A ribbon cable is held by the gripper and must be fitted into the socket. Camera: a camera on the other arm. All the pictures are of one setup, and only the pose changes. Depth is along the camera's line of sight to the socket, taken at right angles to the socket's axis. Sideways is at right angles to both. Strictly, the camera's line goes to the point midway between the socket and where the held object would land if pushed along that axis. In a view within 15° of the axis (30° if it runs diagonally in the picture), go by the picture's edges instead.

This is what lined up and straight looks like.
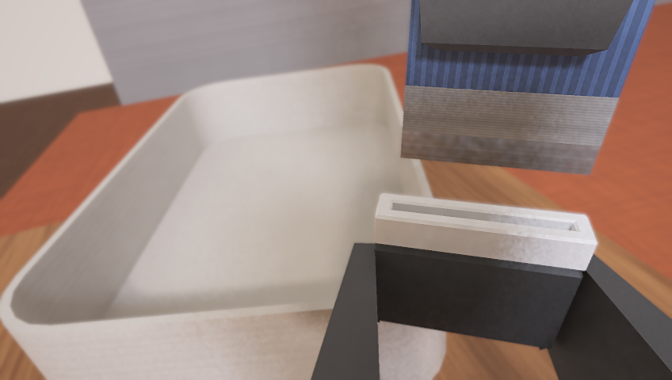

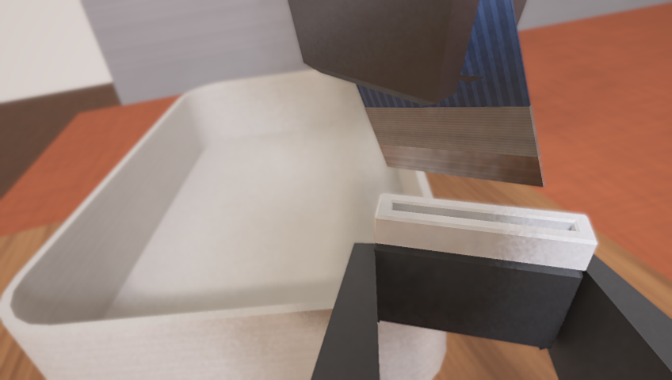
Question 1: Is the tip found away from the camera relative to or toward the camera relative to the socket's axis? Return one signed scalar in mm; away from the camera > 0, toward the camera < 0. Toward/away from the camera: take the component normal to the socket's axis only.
-1.5

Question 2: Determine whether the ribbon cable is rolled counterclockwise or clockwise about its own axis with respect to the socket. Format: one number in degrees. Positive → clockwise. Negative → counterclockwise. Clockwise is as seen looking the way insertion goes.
31

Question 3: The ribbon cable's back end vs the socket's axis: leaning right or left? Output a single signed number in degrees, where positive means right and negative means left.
-21
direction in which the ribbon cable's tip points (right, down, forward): [0.38, 0.78, 0.49]

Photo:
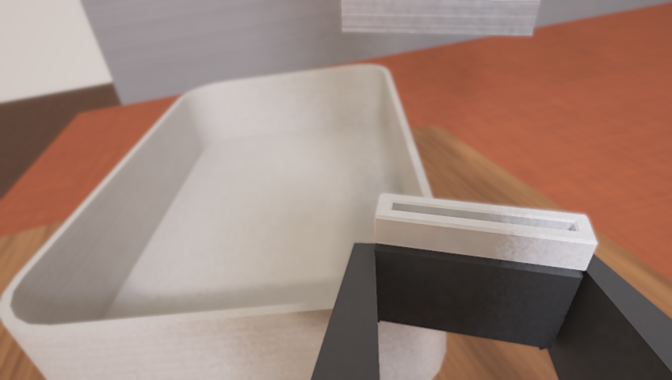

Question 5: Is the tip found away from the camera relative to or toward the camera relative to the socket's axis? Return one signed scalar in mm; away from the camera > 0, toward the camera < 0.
6.1

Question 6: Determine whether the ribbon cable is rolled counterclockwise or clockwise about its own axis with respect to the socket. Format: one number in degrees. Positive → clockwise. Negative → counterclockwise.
-2

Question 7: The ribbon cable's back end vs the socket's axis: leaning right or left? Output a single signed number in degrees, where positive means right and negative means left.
0
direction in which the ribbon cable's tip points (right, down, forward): [0.04, 0.77, 0.64]

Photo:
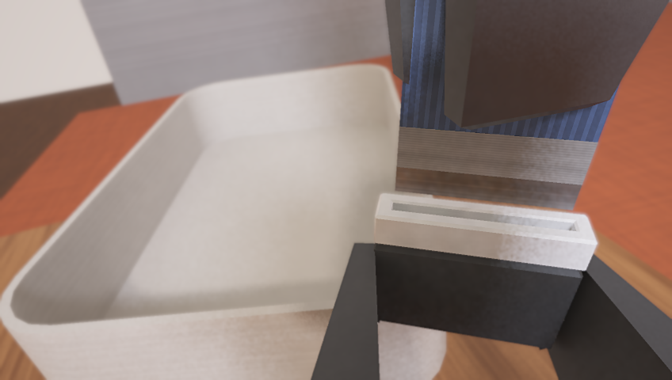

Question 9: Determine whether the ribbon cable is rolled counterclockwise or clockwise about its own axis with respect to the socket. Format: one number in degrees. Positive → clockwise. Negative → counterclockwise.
0

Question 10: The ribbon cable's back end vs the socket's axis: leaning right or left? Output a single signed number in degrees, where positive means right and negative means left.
0
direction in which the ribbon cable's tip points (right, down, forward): [0.02, 0.81, 0.59]

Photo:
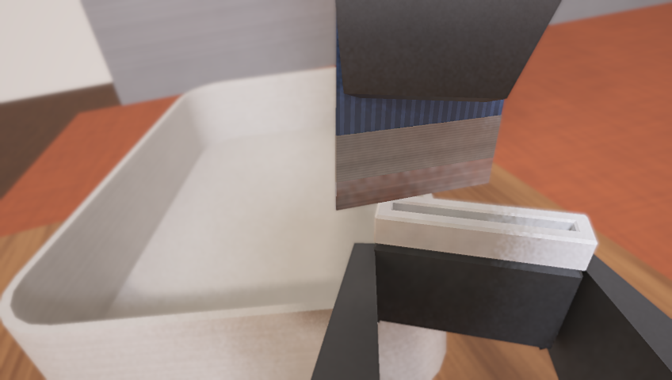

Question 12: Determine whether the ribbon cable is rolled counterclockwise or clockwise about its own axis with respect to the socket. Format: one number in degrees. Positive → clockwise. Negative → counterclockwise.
-33

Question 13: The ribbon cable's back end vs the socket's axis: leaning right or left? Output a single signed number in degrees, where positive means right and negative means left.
0
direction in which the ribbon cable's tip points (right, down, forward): [0.00, 0.88, 0.48]

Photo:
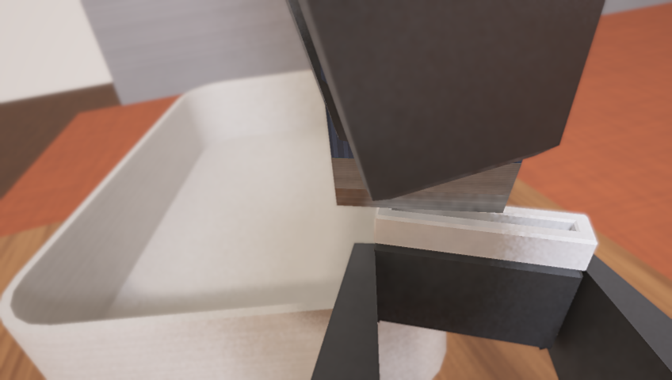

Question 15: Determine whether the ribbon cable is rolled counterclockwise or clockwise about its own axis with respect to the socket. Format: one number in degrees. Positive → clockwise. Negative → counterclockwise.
-6

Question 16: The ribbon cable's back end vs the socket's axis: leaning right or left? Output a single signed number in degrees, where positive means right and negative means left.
2
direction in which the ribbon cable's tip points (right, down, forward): [0.07, 0.62, 0.78]

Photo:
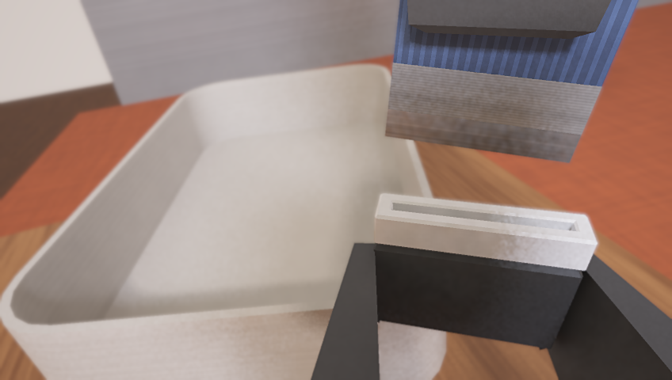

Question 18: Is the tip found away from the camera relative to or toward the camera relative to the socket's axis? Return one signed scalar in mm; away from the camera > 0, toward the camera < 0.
0.8

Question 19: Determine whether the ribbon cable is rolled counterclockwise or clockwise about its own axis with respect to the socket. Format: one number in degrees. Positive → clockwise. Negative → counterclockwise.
1

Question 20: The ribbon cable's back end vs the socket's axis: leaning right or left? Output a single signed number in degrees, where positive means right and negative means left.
4
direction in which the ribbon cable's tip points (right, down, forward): [-0.03, 0.79, 0.61]

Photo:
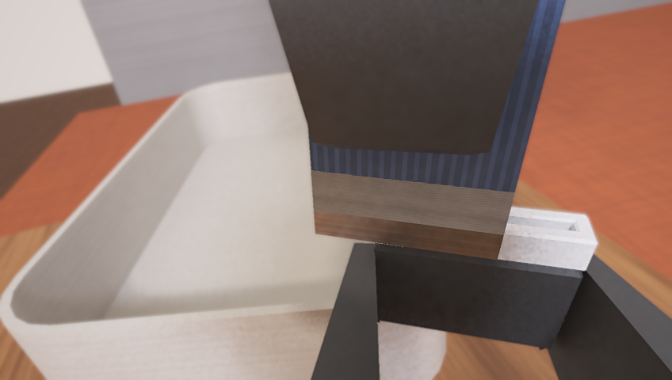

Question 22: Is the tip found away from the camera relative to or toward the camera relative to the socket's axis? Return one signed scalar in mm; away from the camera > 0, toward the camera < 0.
-9.1

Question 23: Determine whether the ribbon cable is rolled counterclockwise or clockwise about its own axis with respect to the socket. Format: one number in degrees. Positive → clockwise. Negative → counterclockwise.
1

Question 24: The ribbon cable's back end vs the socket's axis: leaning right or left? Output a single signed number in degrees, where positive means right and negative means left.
0
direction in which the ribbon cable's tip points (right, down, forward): [0.03, 0.81, 0.59]
